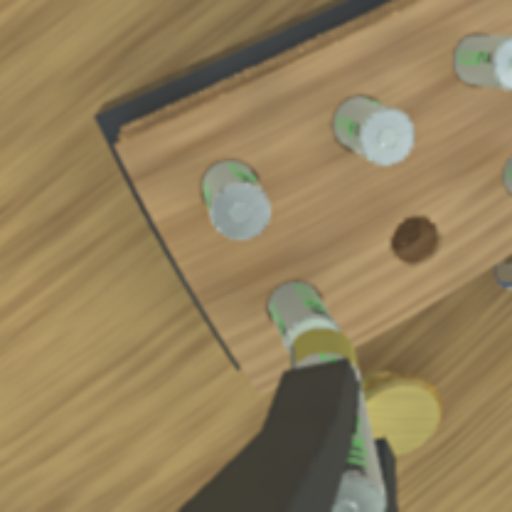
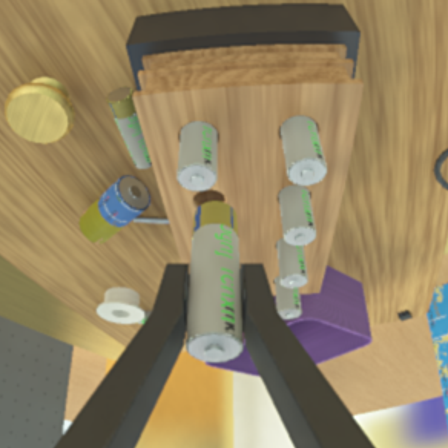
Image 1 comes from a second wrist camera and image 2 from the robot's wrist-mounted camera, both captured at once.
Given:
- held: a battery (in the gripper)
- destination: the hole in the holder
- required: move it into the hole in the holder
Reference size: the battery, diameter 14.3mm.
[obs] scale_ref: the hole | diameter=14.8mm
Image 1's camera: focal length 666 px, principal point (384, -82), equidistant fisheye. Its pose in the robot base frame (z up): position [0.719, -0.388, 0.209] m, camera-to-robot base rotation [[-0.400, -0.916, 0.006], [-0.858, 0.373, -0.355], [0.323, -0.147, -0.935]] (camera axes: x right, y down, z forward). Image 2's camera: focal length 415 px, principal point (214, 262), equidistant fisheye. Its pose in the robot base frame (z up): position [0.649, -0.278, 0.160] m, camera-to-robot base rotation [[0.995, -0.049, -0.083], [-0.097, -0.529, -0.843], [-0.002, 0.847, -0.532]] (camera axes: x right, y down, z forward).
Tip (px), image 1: (321, 352)
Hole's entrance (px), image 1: (416, 240)
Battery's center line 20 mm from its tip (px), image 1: (327, 404)
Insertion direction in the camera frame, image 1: [-0.32, 0.15, 0.94]
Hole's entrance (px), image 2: (209, 201)
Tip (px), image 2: (215, 217)
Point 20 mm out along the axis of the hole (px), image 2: (208, 236)
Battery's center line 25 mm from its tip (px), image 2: (214, 274)
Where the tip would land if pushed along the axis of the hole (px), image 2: (215, 136)
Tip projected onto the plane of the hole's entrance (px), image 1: (286, 287)
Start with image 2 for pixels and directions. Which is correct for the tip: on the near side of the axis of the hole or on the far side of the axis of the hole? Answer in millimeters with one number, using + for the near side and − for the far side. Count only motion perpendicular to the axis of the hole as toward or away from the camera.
39
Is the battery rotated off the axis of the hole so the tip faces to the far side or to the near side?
Far side
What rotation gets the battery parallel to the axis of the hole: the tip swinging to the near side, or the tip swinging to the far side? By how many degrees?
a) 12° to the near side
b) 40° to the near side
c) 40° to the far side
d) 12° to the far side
a
